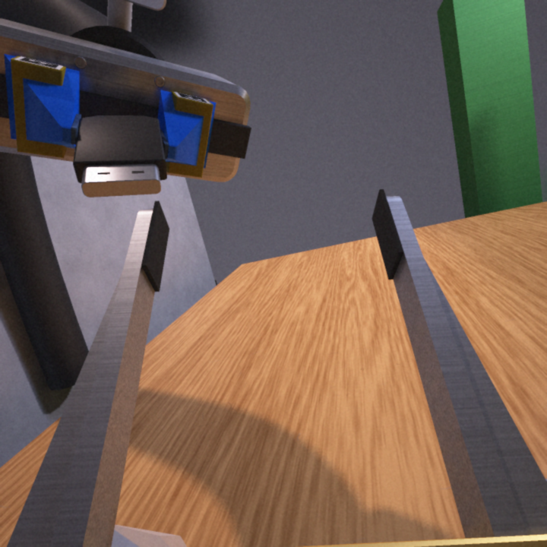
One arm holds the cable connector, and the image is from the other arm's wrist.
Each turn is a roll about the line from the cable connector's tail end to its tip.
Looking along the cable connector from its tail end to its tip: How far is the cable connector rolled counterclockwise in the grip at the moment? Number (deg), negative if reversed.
-12
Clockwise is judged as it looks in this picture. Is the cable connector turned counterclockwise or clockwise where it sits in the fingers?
Counterclockwise
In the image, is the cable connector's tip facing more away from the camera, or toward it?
Toward
